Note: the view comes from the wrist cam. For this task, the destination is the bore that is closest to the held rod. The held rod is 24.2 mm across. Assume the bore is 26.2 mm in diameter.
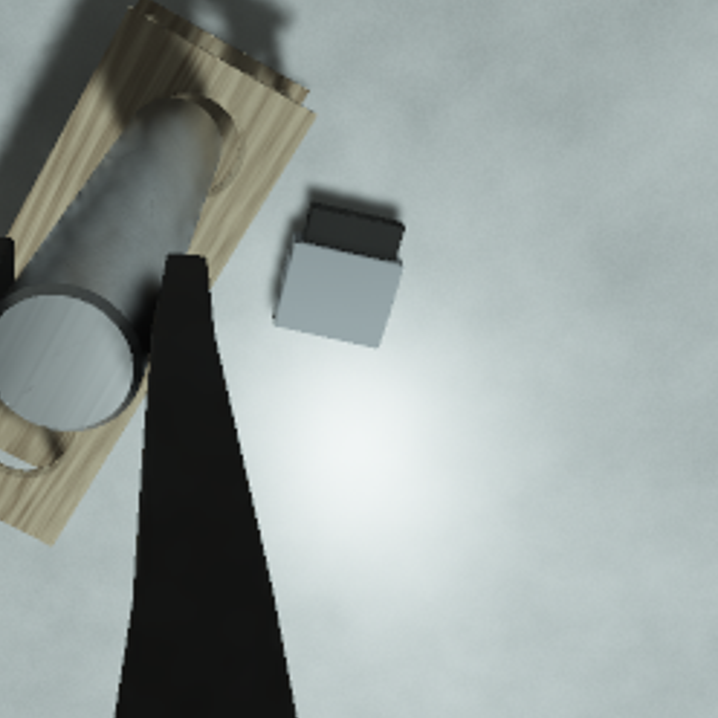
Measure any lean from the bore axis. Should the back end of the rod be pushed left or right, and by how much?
Right, 5°

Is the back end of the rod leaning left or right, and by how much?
Left, 5°

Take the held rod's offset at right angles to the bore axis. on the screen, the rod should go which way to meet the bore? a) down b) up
a

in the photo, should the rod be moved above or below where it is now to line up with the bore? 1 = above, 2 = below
2

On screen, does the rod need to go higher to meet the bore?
No

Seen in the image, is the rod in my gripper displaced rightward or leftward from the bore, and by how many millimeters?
Leftward, 3.3 mm

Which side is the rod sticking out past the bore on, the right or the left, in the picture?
left

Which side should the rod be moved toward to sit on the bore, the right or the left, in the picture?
right

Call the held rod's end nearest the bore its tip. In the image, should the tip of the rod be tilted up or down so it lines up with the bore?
down

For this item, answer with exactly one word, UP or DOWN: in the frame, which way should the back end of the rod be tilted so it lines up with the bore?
UP

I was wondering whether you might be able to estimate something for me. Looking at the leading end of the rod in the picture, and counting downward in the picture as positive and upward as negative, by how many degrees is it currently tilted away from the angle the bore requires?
-3°
